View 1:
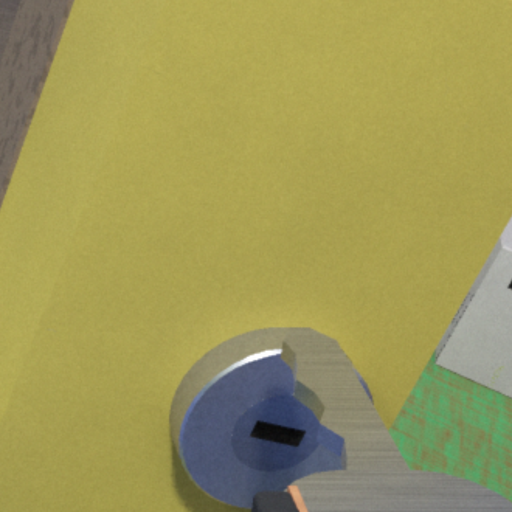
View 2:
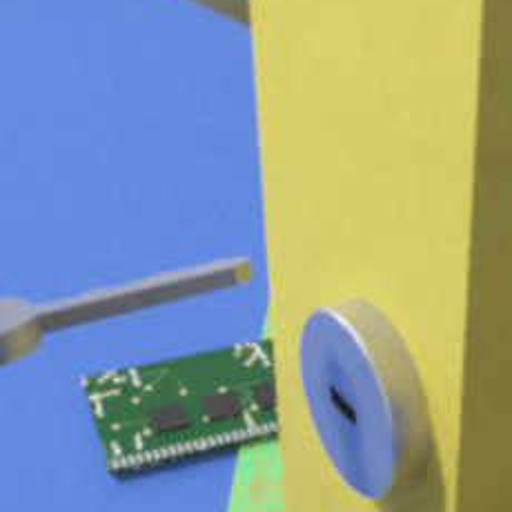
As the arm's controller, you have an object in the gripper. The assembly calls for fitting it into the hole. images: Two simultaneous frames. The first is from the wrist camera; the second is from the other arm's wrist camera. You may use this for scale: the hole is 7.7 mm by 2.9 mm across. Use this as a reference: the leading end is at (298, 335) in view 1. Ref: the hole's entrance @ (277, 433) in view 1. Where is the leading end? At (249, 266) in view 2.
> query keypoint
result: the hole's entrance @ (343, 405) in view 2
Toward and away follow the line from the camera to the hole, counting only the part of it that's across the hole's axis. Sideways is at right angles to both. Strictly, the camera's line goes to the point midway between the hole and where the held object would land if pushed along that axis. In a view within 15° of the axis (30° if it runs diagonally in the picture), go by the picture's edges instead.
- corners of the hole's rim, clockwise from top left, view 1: (257, 420), (306, 430), (297, 447), (248, 436)
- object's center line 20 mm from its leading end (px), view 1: (349, 434)
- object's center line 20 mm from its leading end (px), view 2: (100, 303)
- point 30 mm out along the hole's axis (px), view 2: (137, 473)
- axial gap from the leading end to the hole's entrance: 8.6 mm
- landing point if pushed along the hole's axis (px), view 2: (307, 251)
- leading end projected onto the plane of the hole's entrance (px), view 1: (275, 300)
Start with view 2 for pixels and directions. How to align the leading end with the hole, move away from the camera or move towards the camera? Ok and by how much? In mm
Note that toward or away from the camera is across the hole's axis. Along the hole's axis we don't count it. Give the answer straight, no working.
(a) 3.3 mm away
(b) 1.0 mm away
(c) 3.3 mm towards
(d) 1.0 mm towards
a
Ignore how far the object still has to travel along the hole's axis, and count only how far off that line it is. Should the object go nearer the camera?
No
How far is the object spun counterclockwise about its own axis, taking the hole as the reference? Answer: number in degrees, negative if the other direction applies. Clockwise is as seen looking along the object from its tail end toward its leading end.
17
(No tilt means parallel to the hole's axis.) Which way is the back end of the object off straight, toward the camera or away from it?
Away from the camera, by 4°.
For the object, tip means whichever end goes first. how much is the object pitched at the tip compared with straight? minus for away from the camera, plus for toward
+4°
